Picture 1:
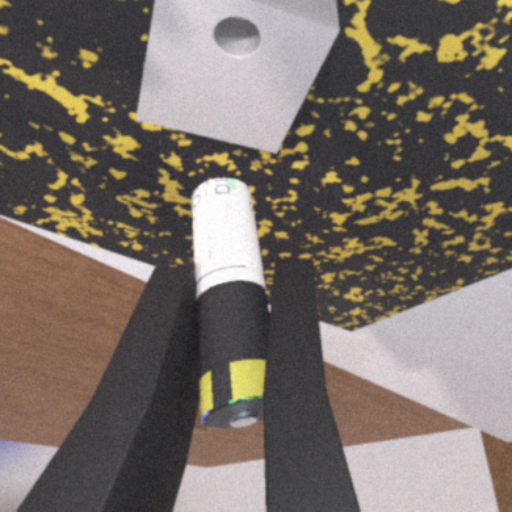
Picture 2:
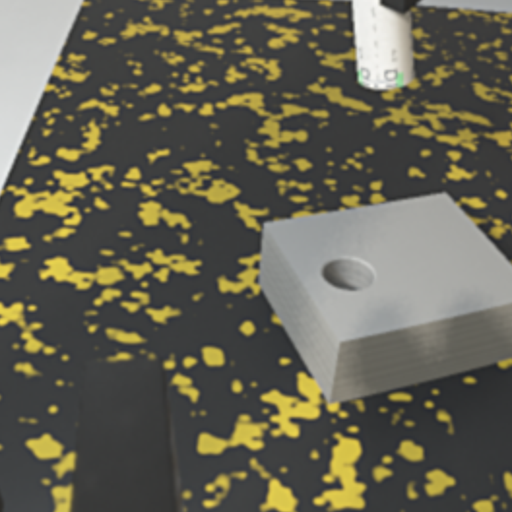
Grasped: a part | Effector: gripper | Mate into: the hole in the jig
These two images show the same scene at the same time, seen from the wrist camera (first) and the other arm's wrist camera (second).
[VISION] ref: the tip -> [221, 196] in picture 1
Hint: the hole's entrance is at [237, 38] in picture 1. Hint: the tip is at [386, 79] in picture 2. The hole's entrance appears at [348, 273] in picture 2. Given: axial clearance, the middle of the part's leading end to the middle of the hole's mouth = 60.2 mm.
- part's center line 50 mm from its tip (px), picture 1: [243, 414]
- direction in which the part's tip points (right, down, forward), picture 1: [-0.21, -0.70, 0.68]
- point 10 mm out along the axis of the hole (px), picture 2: [352, 244]
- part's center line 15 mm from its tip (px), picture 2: [382, 24]
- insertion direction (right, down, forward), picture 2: [-0.03, 0.86, 0.50]
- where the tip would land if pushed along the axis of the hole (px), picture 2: [358, 266]
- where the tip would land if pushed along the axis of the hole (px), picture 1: [240, 50]
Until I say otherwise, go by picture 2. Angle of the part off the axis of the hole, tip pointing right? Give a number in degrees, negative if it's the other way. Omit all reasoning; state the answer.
10
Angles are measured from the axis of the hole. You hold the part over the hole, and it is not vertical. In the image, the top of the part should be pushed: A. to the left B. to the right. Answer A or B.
B
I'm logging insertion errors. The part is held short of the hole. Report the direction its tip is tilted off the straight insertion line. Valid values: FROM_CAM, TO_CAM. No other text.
TO_CAM
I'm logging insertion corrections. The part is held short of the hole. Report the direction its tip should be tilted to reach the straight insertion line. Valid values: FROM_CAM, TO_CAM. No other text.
FROM_CAM
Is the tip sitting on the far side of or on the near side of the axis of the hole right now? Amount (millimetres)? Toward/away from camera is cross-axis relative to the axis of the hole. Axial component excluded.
far side, 4.0 mm
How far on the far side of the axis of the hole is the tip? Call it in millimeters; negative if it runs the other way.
4.0
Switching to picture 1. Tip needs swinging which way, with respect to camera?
Toward the camera.
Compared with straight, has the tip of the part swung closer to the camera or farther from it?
farther
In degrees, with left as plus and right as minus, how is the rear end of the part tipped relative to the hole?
-9°
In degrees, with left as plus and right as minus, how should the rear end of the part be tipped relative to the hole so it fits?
+9°
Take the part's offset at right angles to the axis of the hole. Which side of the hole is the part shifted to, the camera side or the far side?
The far side, 4.6 mm.
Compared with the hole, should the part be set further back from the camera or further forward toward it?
Further forward
